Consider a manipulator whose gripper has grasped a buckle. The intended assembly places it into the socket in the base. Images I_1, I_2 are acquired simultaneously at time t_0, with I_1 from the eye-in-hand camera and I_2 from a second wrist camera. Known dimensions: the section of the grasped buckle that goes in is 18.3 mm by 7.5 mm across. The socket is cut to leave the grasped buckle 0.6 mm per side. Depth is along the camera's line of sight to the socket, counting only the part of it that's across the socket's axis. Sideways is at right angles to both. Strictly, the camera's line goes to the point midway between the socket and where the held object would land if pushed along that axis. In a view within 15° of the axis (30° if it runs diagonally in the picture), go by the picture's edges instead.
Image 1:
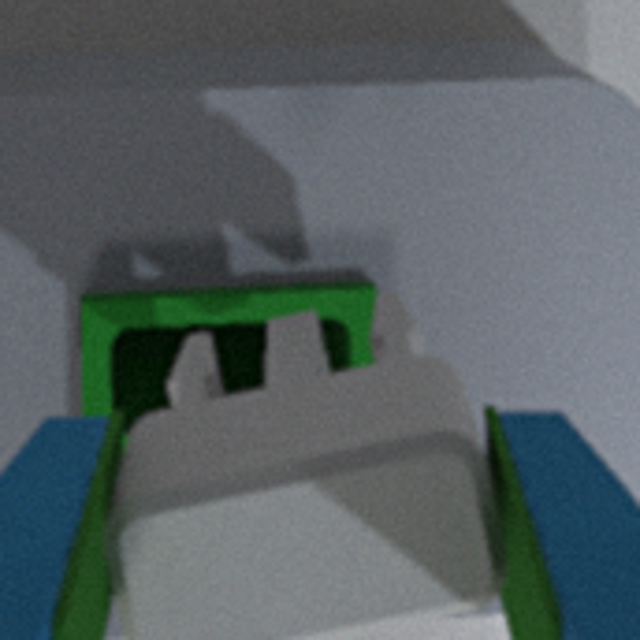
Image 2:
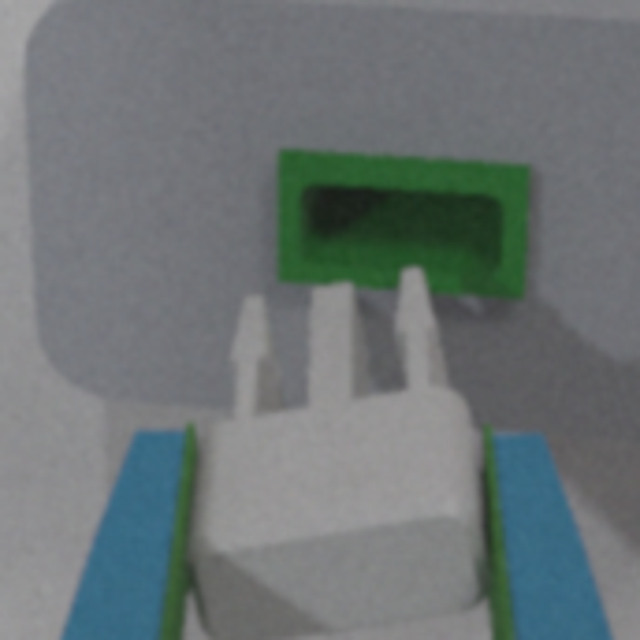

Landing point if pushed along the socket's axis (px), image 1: (286, 323)
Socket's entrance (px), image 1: (231, 376)
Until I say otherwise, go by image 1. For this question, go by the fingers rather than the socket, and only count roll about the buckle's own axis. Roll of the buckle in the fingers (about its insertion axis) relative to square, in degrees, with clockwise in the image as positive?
-12°
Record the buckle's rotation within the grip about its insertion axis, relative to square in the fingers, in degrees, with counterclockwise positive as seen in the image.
+12°
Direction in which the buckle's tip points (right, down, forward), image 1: [0.01, -0.01, 1.00]
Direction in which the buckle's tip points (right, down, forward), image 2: [0.00, -0.34, 0.94]
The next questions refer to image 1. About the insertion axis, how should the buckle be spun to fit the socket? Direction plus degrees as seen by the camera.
CW 12°
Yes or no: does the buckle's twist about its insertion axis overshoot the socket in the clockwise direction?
No
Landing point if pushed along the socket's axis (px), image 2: (353, 264)
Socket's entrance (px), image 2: (400, 230)
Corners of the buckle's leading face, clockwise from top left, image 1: (185, 336), (398, 290), (420, 387), (207, 433)
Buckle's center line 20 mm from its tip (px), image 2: (339, 442)
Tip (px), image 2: (340, 318)
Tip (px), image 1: (302, 361)
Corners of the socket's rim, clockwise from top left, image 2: (299, 182), (504, 195), (501, 277), (299, 263)
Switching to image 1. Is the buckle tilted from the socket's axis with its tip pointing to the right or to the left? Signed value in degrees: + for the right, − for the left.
7
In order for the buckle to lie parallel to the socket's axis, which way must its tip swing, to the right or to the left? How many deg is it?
7° left
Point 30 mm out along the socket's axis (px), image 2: (363, 398)
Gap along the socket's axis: 10.3 mm
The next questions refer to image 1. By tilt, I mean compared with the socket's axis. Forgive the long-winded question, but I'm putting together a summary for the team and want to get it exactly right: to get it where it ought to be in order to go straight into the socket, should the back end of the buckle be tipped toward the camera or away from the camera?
Away
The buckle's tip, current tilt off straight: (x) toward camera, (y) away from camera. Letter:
y
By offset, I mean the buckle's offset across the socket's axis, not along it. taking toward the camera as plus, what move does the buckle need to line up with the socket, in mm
-2.4 mm
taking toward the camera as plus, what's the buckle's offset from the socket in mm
+2.4 mm
